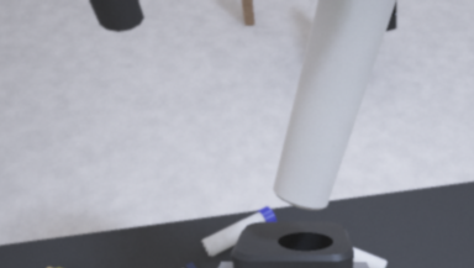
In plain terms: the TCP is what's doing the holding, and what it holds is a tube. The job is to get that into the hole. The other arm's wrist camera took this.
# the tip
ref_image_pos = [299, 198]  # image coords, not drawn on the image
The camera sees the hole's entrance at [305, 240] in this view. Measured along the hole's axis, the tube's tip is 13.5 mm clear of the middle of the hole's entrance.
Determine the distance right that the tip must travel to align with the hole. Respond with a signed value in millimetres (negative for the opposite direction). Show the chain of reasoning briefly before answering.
Tip at [299, 198], hole at [305, 240]
Gap along the axis ≈ 13.5 mm
Pushed straight in, it lands at [299, 239]
Its miss has a component of 5.8 px left
Scale that way ≈ 3.0 px/mm
Offset = 5.8 / 3.0 = 1.9 mm
Answer: 1.9

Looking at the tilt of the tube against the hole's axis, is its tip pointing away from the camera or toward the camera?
away

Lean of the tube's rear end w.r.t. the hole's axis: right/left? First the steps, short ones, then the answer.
Tip at [299, 198]
30 mm back along its center line: [329, 93]
If it were straight, that would be at [299, 88]
The difference has a component of 30.3 px right
At about 3.67 px/mm, that's 30.3 / 3.67 = 8.3 mm
Its rear end leans asin(8.3 / 30) = 16° that way, so its tip points left
Answer: right

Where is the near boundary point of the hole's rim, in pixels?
[305, 251]

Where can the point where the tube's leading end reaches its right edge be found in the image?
[323, 205]

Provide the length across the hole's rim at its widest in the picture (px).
56 px

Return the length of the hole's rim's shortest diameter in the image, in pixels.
19 px

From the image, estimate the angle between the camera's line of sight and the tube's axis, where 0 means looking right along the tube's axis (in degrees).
73 degrees
